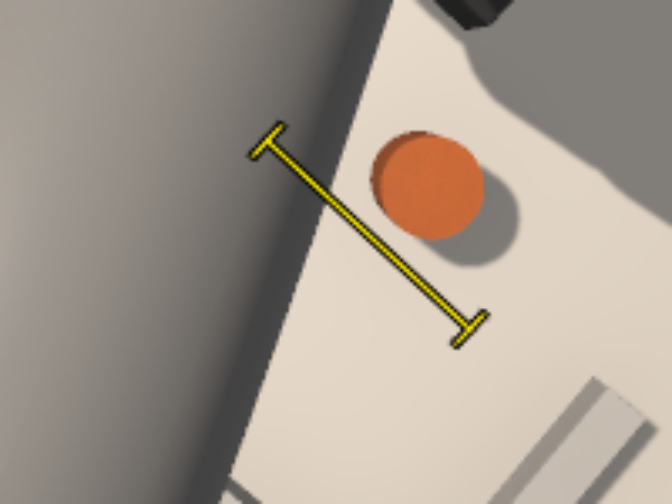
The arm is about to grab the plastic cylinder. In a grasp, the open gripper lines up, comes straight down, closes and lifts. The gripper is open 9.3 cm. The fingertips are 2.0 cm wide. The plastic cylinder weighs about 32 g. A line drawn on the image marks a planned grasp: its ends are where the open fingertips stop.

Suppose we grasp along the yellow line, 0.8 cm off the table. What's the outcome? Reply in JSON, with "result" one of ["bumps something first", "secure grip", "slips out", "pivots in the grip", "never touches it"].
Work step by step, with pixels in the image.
Open fingertips: [267, 141] and [469, 329]
Way in: clear.
The fingers overlap it by 3.5 cm from their tips.
They meet a corner or a slope.
That's too steep for friction to hold.
Answer: {"result": "slips out"}
